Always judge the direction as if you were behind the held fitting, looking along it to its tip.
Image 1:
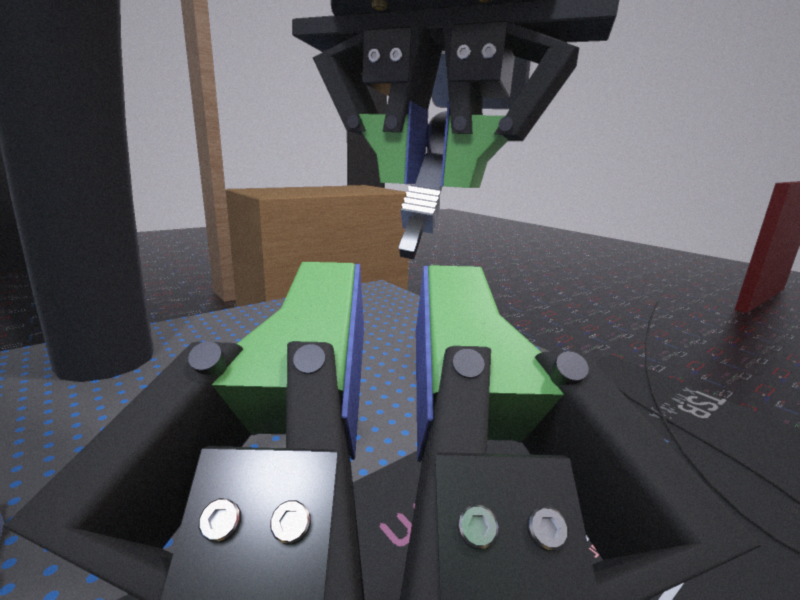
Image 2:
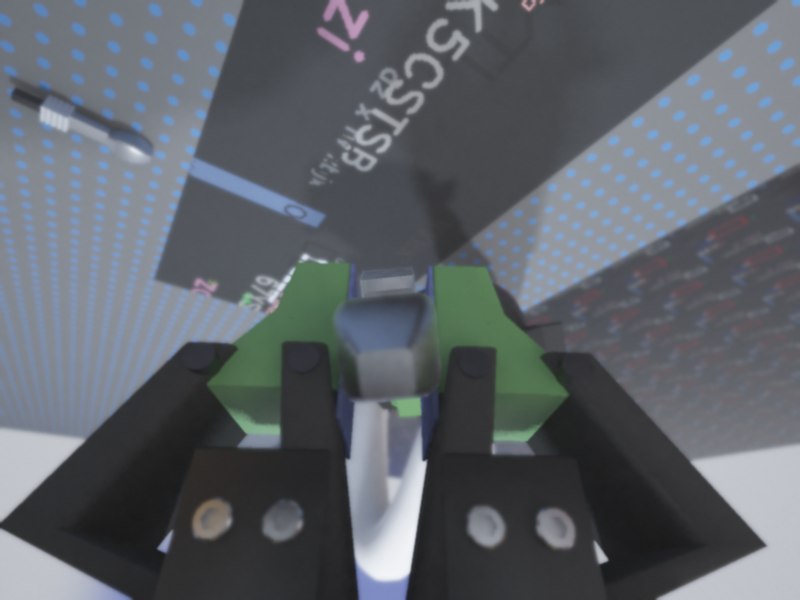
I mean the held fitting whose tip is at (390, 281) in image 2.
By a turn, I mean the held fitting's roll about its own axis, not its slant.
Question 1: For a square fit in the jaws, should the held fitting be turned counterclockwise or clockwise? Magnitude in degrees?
clockwise, 7°
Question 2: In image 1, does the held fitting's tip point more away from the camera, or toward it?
toward
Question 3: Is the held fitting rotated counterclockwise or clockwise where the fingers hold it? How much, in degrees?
counterclockwise, 7°
